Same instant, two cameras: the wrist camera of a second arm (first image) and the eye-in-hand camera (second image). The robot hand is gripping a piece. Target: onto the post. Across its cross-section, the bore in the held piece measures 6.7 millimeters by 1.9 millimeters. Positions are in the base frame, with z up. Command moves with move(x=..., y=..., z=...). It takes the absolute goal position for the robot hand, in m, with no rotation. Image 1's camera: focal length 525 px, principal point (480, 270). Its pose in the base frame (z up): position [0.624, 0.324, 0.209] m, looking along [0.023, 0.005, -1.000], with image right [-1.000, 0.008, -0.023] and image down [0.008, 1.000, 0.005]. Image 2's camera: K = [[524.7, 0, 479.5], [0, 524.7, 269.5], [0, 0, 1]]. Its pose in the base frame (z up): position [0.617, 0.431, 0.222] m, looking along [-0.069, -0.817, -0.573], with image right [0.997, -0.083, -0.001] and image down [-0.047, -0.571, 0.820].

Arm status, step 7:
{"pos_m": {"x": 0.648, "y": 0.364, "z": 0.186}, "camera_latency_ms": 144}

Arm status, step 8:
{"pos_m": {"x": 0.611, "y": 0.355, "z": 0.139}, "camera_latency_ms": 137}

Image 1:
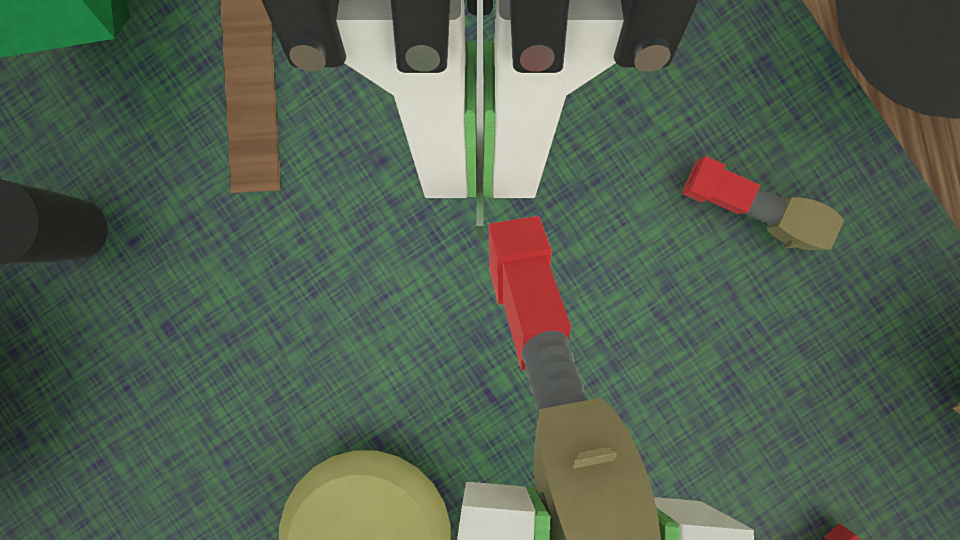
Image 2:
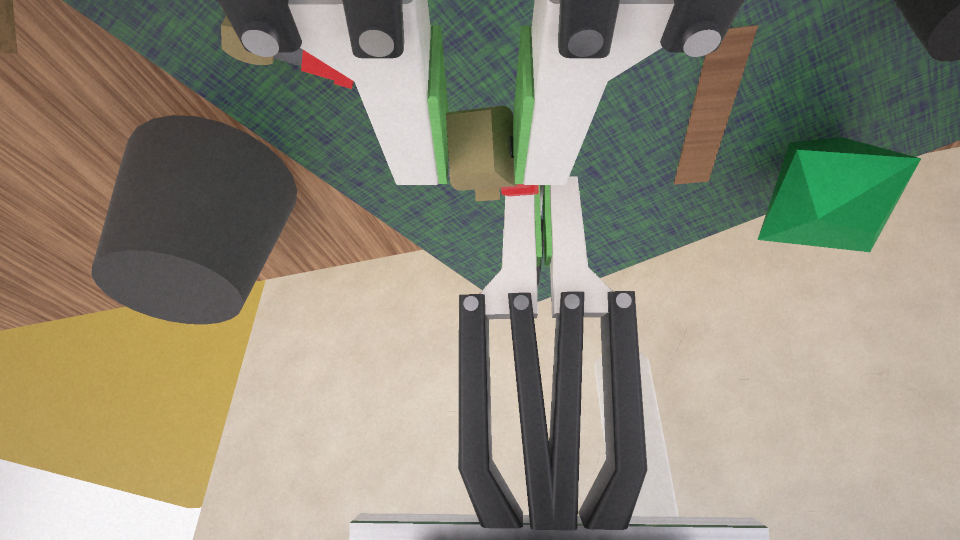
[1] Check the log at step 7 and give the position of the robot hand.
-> {"x": 0.648, "y": 0.364, "z": 0.186}
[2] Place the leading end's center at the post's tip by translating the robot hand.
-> move(x=0.617, y=0.352, z=0.134)
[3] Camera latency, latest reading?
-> 137 ms
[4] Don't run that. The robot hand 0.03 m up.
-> move(x=0.611, y=0.355, z=0.169)
